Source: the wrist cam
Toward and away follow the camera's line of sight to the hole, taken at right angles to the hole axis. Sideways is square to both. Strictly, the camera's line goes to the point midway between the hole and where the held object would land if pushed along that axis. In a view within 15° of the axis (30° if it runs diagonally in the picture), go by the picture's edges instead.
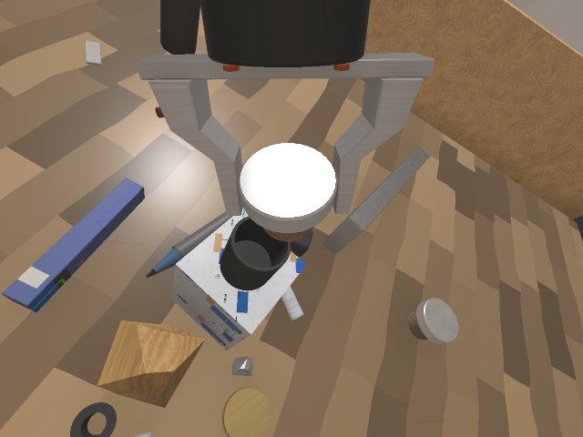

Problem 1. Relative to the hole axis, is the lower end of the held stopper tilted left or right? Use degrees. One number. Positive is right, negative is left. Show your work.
Lower end at (288, 217)
30 mm back along its center line: (287, 182)
If it were straight, that would be at (311, 185)
The difference has a component of 21.3 px left
At about 2.2 px/mm, that's 21.3 / 2.2 = 9.7 mm
Its top leans asin(9.7 / 30) = 19° that way, so its lower end points right
=> 19
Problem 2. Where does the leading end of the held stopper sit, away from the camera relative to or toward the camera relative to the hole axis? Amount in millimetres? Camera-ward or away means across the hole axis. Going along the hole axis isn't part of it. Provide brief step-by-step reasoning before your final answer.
Lower end at (288, 217), hole at (262, 241)
Gap along the axis ≈ 21.5 mm
Pushed straight in, it lands at (275, 234)
Its miss has a component of 13.2 px away from the camera
Scale that way ≈ 1.45 px/mm
Offset = 13.2 / 1.45 = 9.1 mm
=> Away, 9.1 mm
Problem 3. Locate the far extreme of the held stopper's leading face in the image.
(300, 197)
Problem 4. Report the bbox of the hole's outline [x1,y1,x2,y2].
[234, 217, 287, 267]
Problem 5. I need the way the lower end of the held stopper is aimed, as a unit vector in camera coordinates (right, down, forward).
[0.00, 0.53, 0.85]
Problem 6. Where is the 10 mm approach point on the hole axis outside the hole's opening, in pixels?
(267, 234)
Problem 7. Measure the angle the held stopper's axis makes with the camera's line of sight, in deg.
32°
